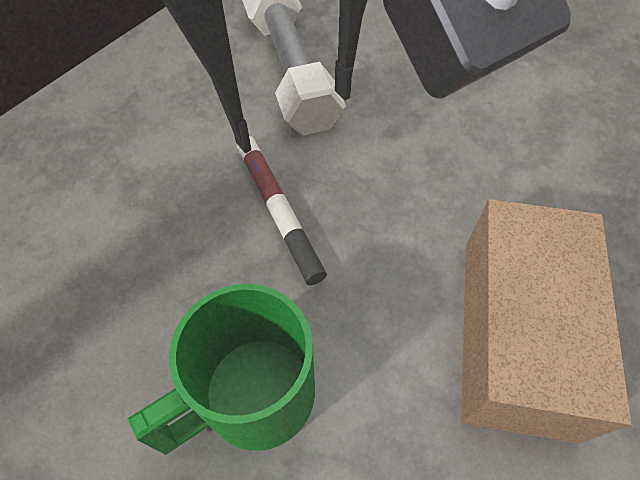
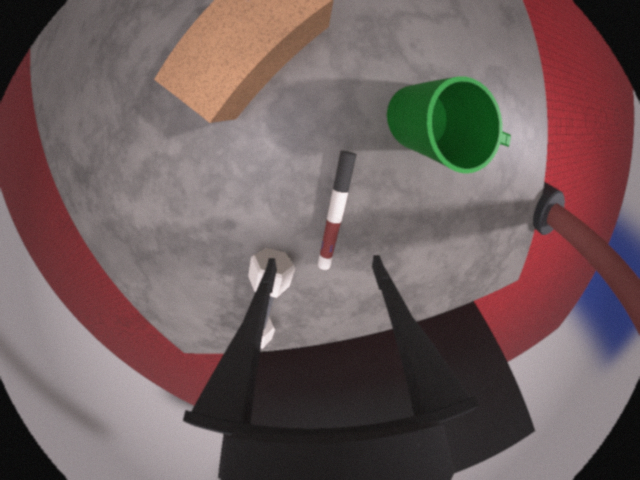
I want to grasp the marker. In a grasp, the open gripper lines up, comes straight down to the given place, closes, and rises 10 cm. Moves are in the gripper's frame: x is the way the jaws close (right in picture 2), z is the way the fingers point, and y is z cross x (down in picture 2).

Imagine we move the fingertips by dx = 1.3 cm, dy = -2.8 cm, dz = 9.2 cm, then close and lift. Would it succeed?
Yes

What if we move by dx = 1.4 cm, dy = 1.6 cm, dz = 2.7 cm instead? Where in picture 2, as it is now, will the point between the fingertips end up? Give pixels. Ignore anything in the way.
(339, 257)

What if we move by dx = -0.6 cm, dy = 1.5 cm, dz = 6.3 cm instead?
(316, 234)

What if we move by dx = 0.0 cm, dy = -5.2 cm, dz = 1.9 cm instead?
(322, 182)

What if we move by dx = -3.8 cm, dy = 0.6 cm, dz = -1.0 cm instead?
(271, 279)

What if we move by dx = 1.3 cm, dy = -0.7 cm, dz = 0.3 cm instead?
(343, 251)

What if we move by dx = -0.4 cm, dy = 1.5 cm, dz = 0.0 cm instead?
(319, 277)

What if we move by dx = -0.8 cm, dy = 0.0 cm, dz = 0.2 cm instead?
(313, 261)
